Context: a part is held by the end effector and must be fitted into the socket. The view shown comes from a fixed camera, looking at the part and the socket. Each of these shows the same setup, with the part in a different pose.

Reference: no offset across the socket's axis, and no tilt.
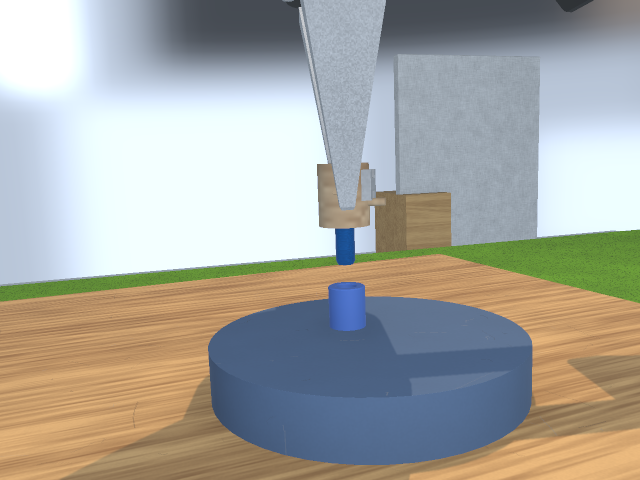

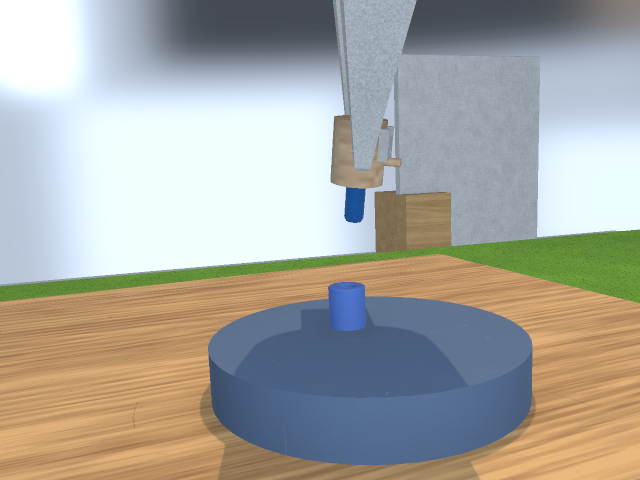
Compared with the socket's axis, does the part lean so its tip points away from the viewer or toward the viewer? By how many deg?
away, 10 degrees

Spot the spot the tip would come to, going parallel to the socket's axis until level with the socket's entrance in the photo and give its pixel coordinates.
[355, 285]

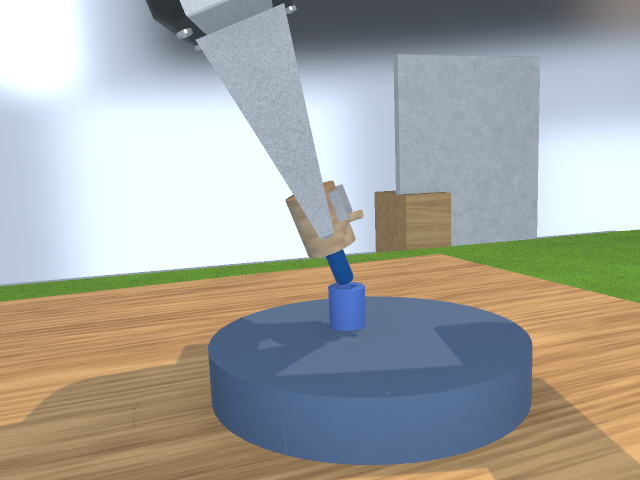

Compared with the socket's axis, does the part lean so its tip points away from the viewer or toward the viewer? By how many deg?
away, 6 degrees

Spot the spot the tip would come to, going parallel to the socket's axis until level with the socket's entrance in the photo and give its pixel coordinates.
[346, 284]

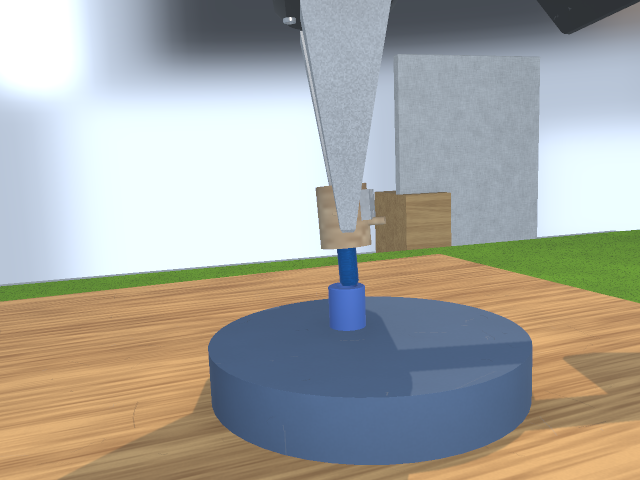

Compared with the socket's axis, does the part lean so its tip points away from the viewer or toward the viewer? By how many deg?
toward, 4 degrees

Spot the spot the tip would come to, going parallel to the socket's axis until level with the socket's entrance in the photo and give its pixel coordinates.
[349, 285]

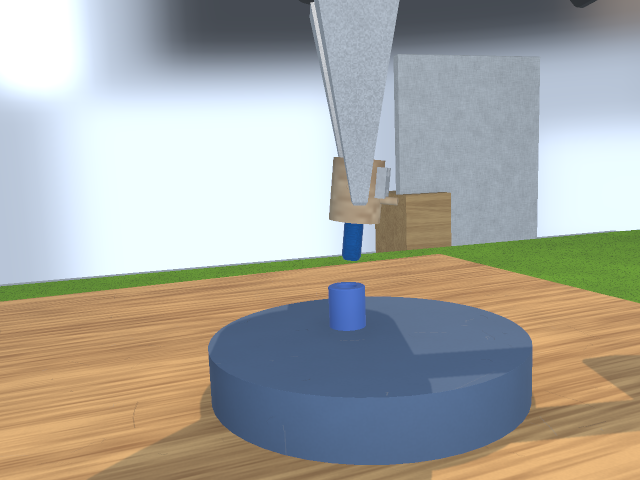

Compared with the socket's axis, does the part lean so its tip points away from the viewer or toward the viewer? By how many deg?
toward, 1 degree

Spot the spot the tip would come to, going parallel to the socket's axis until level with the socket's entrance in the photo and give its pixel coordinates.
[351, 285]

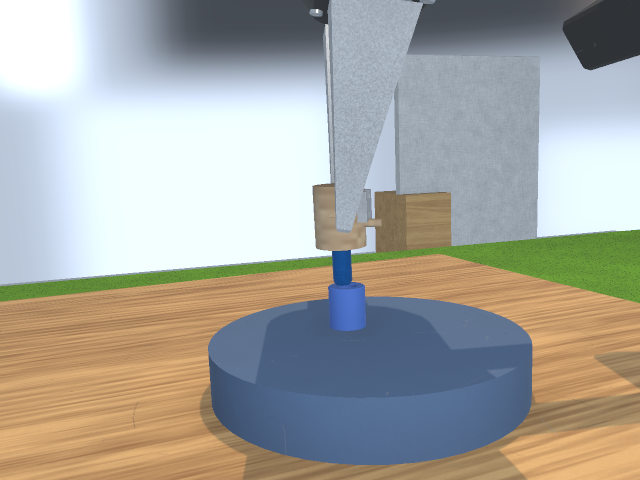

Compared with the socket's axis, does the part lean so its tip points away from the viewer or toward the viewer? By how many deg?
away, 2 degrees

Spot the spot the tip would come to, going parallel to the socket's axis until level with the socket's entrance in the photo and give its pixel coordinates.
[343, 285]

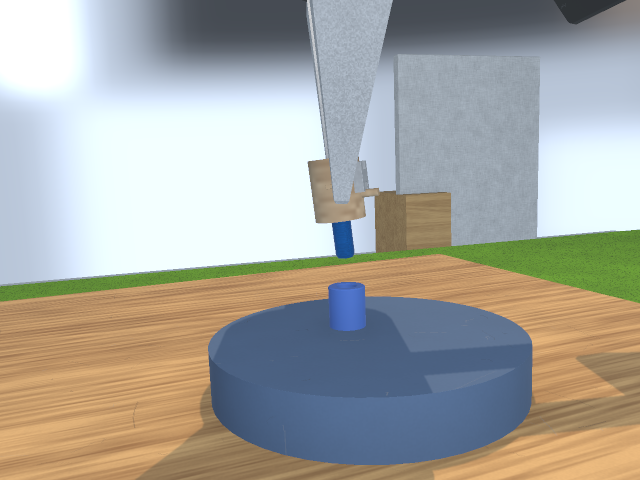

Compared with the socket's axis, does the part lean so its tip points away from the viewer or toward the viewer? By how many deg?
0 degrees

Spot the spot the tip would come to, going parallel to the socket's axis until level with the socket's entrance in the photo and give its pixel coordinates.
[346, 284]
